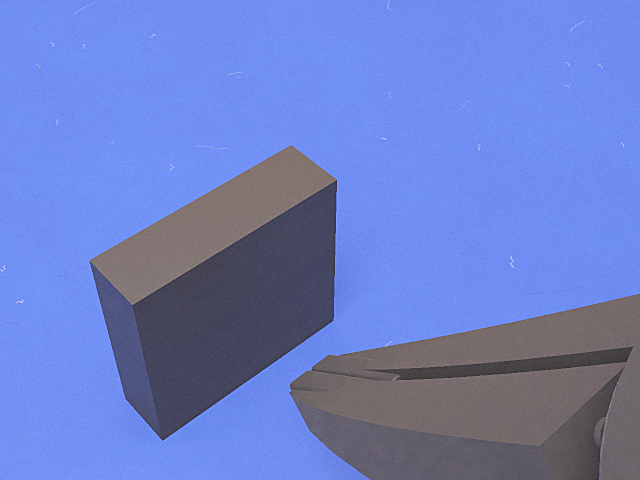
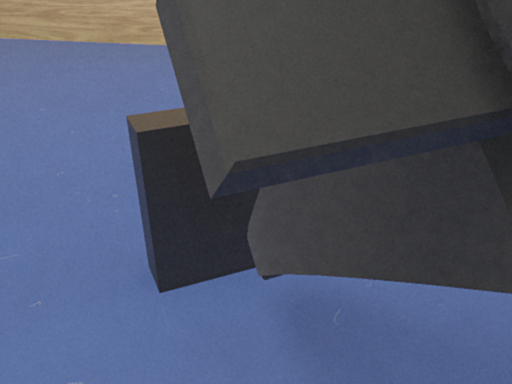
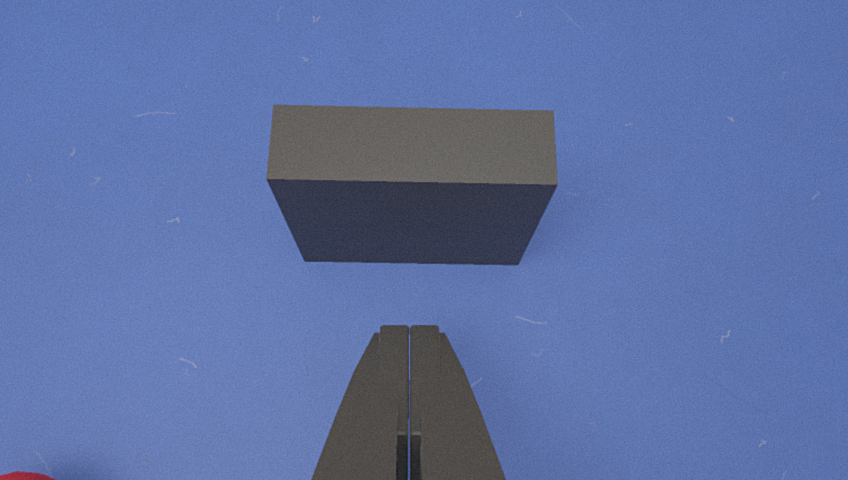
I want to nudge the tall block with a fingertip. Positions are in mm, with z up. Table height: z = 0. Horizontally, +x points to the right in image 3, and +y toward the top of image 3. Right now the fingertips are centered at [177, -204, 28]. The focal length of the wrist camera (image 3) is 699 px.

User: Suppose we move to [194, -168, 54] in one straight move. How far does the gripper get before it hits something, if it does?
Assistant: About 37 mm

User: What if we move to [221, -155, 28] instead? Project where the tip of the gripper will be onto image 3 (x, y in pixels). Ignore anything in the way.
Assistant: [560, 182]

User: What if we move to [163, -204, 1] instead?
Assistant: [363, 364]
